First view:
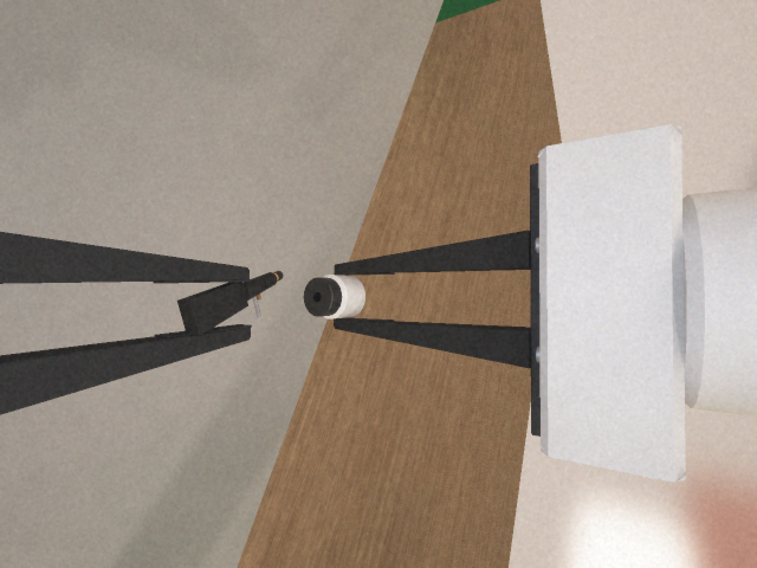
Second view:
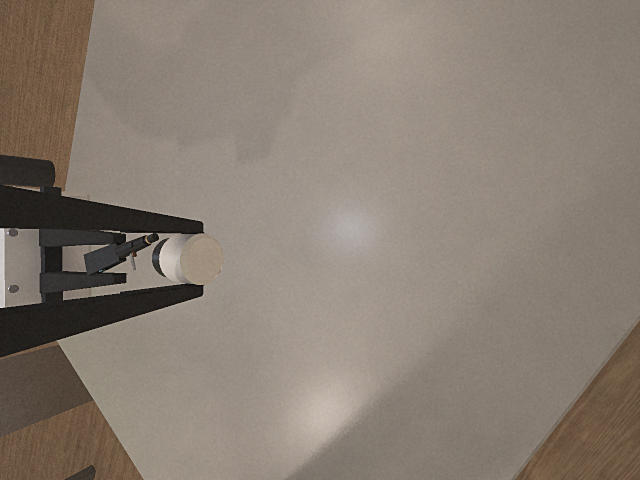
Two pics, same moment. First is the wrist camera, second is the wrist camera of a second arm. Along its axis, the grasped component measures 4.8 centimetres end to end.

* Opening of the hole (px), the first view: (317, 297)
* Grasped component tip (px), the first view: (279, 275)
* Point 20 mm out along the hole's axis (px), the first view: (282, 297)
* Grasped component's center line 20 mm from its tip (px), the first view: (248, 290)
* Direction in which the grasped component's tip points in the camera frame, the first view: [0.34, -0.29, 0.90]
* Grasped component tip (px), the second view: (155, 236)
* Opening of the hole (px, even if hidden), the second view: (170, 257)
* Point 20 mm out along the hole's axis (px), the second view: (146, 256)
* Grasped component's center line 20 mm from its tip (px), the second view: (126, 249)
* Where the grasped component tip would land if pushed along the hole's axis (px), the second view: (178, 236)
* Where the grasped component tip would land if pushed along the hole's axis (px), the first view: (311, 276)
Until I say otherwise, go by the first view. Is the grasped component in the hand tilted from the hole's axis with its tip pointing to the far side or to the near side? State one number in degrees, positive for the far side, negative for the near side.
+13
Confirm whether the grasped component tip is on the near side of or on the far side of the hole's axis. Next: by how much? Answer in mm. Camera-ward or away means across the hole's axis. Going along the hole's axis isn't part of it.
3.8 mm to the far side
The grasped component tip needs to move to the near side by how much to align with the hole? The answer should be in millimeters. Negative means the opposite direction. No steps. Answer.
+3.8
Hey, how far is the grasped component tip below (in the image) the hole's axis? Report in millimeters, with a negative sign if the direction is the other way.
-9.0
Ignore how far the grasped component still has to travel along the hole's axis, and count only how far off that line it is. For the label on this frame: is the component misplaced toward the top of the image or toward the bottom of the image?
Top
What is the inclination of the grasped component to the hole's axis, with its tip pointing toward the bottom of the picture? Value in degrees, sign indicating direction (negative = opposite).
-17
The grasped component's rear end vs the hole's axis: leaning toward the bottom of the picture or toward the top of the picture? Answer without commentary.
Down
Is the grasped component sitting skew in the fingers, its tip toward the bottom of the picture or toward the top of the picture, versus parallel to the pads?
Up
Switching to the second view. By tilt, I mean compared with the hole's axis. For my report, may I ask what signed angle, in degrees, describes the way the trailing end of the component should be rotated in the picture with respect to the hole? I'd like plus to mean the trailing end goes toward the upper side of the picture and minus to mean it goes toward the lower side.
+18°
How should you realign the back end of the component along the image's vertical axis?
Tilt it up
